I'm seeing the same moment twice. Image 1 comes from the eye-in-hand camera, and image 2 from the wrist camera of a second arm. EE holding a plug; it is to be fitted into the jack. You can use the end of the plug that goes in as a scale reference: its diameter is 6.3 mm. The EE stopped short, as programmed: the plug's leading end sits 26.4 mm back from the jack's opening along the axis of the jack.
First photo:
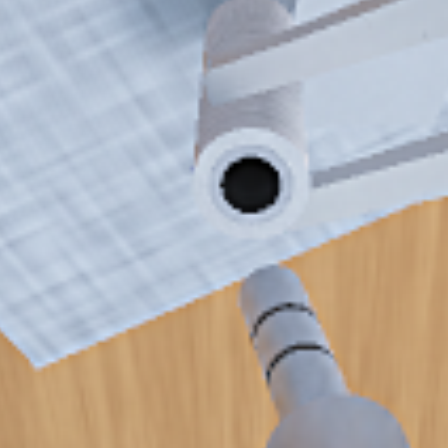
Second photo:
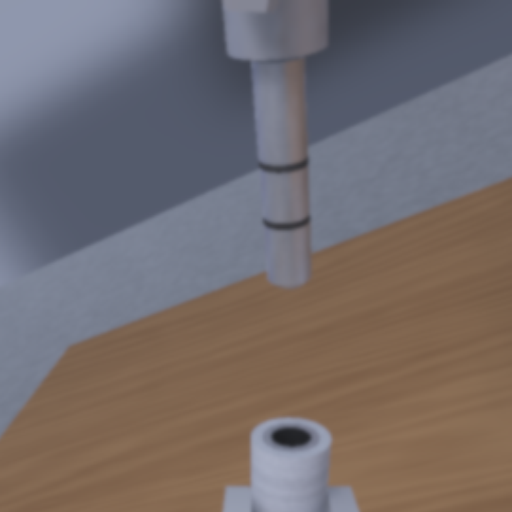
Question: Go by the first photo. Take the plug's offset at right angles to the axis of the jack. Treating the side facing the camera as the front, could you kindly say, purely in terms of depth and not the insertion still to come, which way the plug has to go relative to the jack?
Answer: Toward the front
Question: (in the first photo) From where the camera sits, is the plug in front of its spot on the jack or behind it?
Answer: behind
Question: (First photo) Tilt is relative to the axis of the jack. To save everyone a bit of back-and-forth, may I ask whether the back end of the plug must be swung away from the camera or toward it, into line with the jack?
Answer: Toward
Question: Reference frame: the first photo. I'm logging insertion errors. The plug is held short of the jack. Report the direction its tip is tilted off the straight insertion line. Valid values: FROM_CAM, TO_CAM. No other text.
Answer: TO_CAM
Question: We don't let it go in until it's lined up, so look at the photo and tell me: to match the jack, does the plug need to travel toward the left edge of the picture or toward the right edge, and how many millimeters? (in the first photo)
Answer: Toward the left edge, 2 mm
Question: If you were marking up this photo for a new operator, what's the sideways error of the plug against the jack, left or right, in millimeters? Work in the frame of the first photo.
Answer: Right, 2 mm
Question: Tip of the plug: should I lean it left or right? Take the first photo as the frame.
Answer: Right.
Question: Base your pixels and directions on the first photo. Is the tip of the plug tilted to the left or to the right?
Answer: The tip is tilted to the left.
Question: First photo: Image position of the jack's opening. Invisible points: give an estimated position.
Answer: [251, 184]
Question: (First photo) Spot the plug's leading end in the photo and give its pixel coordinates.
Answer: [269, 291]
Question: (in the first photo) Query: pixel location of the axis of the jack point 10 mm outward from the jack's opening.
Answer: [250, 219]
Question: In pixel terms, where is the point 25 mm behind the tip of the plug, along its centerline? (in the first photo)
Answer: [322, 426]
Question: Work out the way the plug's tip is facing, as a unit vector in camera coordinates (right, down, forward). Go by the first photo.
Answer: [-0.17, -0.46, 0.87]
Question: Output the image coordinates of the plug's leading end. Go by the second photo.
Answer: [289, 281]
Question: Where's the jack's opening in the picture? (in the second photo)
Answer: [291, 437]
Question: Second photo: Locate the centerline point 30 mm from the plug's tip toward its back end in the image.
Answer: [277, 47]
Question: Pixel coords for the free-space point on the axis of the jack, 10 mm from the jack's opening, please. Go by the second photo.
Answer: [293, 381]
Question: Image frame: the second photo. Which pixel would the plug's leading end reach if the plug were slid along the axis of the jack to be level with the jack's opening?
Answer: [284, 441]
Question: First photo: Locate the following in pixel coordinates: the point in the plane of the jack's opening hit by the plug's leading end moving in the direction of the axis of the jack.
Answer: [267, 190]
